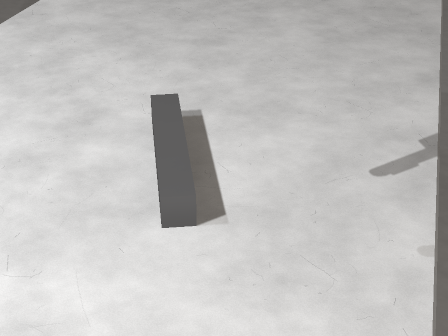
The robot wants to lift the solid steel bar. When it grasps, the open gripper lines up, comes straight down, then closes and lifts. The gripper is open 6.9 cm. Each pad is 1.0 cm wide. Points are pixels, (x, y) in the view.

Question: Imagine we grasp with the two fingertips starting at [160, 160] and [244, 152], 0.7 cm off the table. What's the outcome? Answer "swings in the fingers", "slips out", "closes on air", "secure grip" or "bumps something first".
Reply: bumps something first
